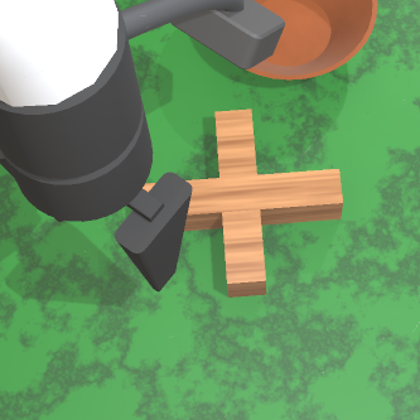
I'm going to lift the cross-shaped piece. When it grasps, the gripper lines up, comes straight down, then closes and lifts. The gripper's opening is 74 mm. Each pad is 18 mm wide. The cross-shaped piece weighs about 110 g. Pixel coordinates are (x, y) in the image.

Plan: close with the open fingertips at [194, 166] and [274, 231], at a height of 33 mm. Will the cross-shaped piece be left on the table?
Yes.
